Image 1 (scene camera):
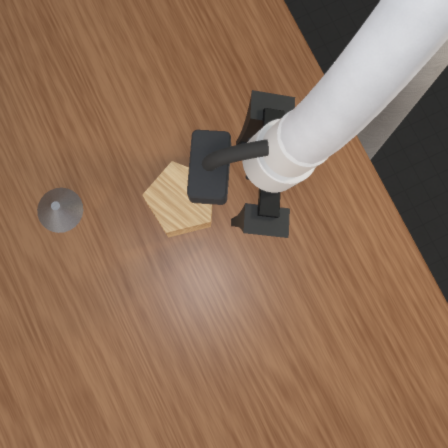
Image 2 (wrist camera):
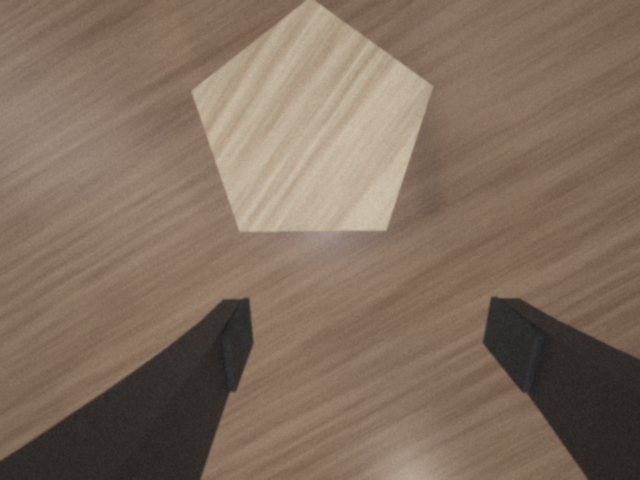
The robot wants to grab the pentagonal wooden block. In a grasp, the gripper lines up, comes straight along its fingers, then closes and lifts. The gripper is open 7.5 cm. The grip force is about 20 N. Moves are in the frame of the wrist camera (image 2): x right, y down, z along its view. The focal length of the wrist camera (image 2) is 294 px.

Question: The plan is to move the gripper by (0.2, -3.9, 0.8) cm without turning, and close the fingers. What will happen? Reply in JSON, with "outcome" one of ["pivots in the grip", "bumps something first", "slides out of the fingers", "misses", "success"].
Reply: {"outcome": "bumps something first"}

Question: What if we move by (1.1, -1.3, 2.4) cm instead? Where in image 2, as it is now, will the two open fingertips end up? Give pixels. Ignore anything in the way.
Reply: (292, 273) and (480, 272)
